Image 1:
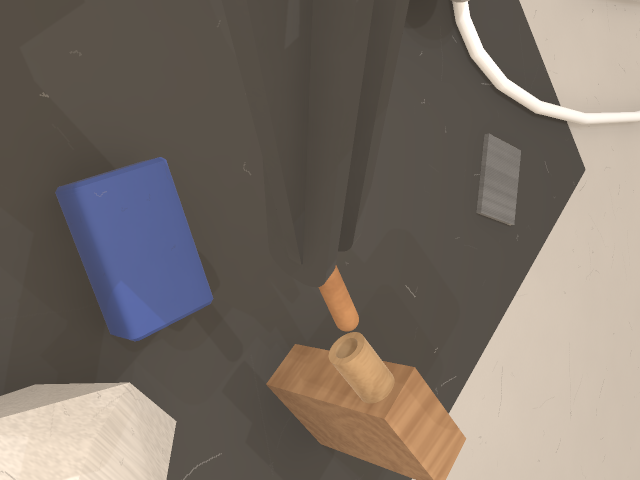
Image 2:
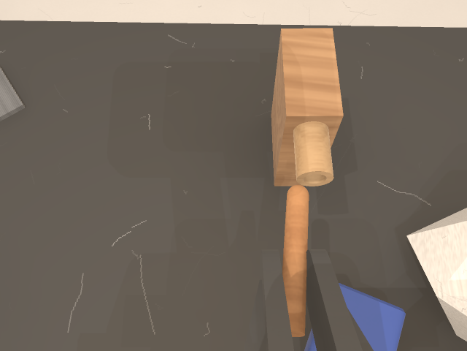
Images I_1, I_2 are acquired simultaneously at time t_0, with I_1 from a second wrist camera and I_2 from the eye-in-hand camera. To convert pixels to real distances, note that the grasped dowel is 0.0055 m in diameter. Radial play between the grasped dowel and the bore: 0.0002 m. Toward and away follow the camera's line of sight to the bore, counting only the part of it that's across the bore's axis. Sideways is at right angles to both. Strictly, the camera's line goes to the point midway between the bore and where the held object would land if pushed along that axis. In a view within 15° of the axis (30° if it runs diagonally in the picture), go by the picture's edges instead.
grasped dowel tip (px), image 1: (350, 327)
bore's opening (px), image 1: (346, 348)
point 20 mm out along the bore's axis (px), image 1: (298, 287)
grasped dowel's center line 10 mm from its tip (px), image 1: (335, 295)
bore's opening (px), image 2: (314, 179)
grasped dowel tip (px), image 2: (298, 186)
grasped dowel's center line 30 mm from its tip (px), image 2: (293, 303)
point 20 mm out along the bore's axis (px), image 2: (321, 256)
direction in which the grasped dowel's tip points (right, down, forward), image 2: [0.12, -0.83, 0.55]
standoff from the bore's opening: 1.9 mm
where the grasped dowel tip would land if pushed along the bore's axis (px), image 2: (297, 179)
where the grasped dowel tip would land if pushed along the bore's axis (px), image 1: (354, 333)

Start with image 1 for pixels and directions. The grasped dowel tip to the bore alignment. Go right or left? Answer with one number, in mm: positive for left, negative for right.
3.6

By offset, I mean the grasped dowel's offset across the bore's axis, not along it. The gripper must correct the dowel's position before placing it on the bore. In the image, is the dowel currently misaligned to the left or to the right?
To the right

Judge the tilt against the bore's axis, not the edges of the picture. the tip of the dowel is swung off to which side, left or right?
left

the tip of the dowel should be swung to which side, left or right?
right

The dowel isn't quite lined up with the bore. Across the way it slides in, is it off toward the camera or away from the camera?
away

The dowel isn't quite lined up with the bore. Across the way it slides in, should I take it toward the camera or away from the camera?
toward

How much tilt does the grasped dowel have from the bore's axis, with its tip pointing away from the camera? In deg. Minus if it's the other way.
4
